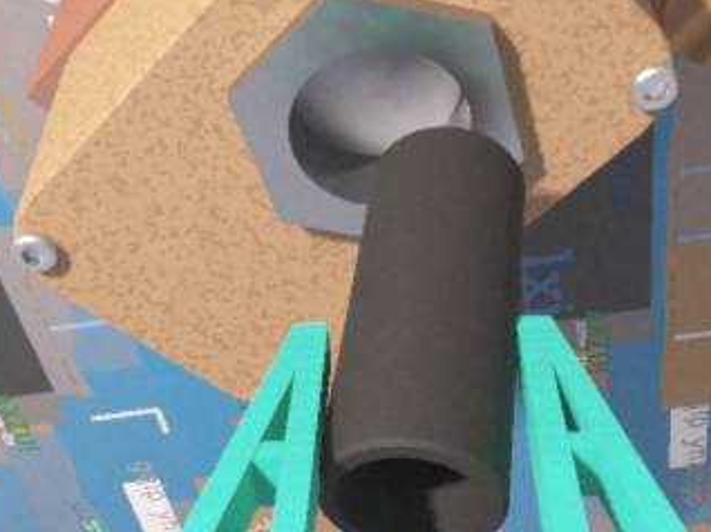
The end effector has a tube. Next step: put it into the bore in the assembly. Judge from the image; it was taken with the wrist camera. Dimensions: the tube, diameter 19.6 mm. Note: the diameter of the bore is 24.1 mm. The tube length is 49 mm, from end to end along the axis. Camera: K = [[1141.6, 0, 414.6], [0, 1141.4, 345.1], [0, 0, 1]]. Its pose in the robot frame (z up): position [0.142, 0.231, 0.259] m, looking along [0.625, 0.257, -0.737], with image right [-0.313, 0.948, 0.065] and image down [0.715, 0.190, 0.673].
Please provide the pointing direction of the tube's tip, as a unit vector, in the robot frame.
[-0.13, 0.13, -0.98]
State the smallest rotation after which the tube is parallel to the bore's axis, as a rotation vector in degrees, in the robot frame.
[-7, -7, 0]
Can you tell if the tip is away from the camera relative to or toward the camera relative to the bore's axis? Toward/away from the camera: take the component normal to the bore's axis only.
away
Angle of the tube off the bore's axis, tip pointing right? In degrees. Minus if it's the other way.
10
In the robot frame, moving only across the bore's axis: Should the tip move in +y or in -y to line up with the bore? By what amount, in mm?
9.0 mm -y
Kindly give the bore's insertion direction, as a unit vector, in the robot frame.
[0.00, 0.00, -1.00]
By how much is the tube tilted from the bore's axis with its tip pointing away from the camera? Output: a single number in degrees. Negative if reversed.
-4
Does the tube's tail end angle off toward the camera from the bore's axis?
no
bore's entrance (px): (379,130)
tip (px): (448,189)
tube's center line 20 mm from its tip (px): (435,298)
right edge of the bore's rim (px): (470,119)
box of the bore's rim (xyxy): [288, 47, 470, 205]
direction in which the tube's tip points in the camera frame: [0.10, -0.73, 0.68]
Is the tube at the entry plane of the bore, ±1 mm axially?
no
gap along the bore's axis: 9.1 mm
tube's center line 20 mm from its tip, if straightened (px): (463,288)
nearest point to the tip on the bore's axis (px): (383,169)
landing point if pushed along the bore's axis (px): (442,150)
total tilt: 10°
